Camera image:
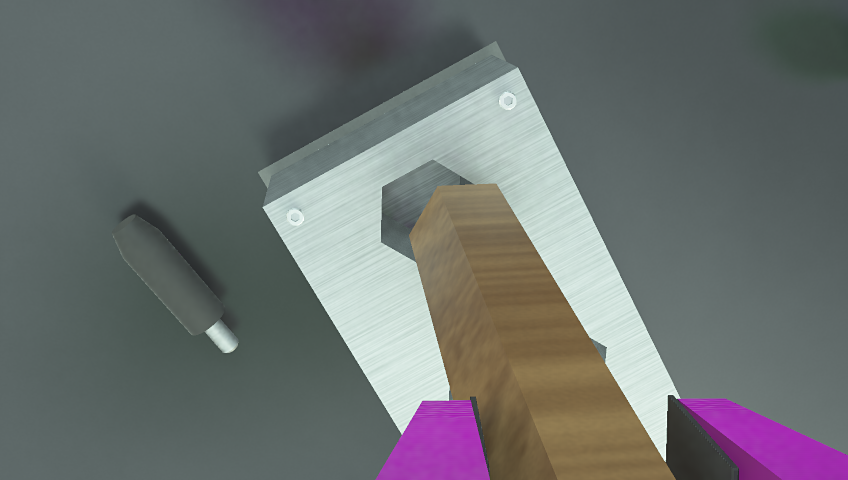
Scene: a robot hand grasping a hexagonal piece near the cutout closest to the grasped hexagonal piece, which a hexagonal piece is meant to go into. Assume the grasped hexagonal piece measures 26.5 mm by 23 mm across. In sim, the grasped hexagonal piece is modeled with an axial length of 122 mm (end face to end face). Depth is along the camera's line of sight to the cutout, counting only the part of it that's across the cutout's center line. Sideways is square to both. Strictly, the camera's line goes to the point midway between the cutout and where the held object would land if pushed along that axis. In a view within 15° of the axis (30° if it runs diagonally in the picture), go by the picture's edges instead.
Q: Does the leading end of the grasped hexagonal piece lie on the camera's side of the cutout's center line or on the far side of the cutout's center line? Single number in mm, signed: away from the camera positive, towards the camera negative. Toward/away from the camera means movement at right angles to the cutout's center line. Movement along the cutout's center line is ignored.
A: 4.7

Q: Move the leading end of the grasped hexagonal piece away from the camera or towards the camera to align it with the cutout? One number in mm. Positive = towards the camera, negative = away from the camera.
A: 4.7

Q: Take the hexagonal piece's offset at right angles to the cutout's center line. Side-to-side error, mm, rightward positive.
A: 5.8 mm

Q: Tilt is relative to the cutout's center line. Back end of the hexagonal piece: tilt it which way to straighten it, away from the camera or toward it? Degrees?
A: Toward the camera, 5°

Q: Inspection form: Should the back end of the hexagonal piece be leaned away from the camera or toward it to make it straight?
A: The back end should be leaned 5° toward the camera.

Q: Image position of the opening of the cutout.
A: (430, 215)

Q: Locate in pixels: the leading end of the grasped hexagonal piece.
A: (465, 230)

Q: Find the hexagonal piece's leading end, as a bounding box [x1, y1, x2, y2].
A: [417, 187, 513, 272]

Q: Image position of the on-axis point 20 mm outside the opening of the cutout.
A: (440, 238)

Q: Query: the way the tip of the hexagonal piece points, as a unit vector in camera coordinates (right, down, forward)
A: [-0.11, -0.36, 0.93]

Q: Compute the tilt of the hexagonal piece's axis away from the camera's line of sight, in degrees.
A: 23

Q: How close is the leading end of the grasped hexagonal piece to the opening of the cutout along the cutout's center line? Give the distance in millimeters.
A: 8.1 mm

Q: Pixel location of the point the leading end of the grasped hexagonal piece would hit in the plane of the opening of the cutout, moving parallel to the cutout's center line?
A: (460, 221)

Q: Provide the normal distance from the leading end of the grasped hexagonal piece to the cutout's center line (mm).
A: 7.5
